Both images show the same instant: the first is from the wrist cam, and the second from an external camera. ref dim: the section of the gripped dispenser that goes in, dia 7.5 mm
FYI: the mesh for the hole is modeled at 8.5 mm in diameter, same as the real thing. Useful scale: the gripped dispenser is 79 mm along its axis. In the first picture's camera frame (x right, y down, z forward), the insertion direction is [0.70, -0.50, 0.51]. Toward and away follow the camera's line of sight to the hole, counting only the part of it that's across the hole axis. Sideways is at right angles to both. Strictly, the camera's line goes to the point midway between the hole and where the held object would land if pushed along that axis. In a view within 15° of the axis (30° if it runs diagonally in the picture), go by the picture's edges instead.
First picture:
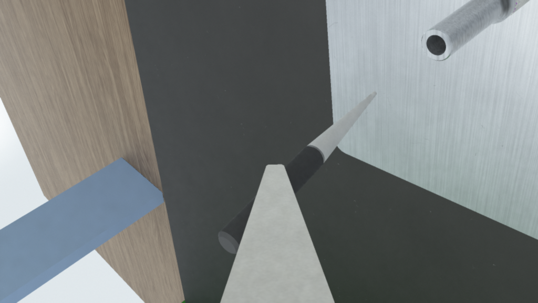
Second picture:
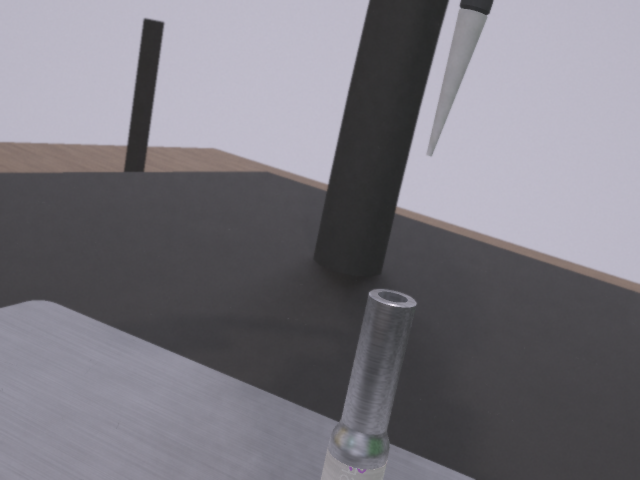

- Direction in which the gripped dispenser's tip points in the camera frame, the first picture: [0.61, -0.57, 0.55]
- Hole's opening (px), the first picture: [436, 45]
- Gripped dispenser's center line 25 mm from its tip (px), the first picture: [336, 132]
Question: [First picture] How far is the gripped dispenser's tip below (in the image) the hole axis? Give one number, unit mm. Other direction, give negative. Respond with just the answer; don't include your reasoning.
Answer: 1
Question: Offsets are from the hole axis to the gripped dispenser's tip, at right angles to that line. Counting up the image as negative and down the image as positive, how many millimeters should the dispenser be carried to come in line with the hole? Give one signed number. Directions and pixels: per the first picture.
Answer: -1 mm
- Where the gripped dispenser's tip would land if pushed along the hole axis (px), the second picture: [396, 298]
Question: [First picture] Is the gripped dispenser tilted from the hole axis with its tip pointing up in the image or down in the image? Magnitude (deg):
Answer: 7° up
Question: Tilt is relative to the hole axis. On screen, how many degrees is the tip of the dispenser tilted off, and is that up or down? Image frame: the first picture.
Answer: 7°, up
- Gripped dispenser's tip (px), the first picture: [374, 93]
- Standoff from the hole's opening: 40 mm
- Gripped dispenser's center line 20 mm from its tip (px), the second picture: [452, 81]
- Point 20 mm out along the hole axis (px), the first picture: [407, 66]
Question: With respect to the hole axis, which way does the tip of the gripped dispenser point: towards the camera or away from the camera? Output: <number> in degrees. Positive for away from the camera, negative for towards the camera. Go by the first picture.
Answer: 3
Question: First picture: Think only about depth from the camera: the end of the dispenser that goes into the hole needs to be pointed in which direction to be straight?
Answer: Toward the camera
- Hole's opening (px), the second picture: [392, 297]
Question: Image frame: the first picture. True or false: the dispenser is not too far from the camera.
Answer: False
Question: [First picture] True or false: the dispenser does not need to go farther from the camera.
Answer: True
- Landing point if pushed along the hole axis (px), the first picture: [435, 47]
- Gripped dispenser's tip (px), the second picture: [428, 155]
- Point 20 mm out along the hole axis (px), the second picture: [408, 227]
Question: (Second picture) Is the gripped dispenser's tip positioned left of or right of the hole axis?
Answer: Right
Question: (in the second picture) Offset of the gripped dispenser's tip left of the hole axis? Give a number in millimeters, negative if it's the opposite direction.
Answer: -1
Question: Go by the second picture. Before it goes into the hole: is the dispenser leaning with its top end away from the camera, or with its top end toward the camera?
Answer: away
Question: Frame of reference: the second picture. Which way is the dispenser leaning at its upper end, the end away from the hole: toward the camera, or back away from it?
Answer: Back away from it
